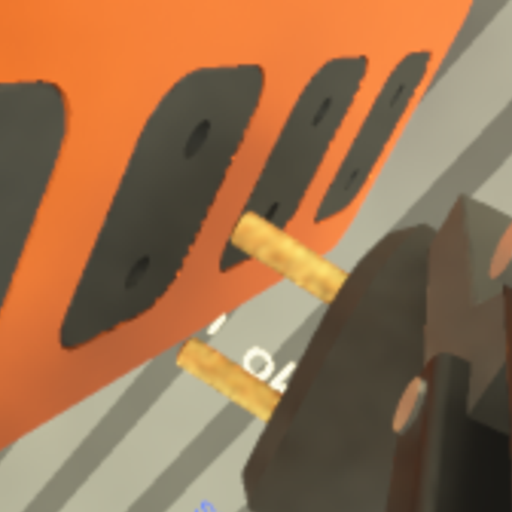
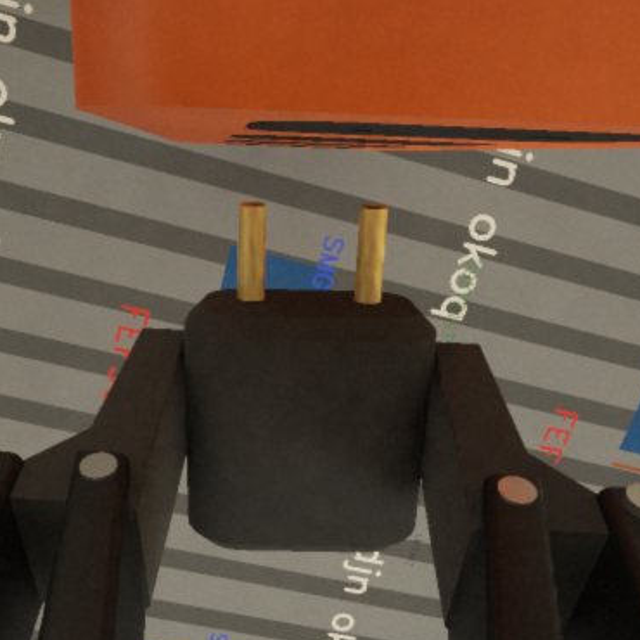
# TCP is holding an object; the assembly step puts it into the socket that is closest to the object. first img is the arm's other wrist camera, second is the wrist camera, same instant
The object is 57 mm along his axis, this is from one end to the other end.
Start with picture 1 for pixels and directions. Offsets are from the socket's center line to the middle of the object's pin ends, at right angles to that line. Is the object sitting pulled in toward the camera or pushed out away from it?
Pushed out away from the camera, 2.5 mm.
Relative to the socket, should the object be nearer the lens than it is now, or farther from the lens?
Nearer
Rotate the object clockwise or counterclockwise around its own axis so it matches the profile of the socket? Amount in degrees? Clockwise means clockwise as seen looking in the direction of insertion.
Clockwise, 4°
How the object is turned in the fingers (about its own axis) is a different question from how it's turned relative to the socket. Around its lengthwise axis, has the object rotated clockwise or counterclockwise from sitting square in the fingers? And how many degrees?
Clockwise, 4°
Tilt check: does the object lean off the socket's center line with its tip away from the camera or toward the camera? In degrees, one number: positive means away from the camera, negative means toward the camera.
-1
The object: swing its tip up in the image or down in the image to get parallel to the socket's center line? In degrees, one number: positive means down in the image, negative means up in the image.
-1
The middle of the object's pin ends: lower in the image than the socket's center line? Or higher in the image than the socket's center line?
Lower
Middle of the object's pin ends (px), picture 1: [209, 289]
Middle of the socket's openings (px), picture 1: [166, 208]
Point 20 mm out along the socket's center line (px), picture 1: [300, 299]
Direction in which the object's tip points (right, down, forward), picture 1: [-0.84, -0.54, 0.04]
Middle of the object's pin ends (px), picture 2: [313, 203]
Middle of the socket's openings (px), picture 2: [354, 141]
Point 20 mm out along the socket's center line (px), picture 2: [345, 272]
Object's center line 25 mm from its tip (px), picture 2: [306, 356]
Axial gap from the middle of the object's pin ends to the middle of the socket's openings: 0.94 cm
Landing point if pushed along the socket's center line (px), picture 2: [317, 139]
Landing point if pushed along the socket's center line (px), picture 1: [148, 248]
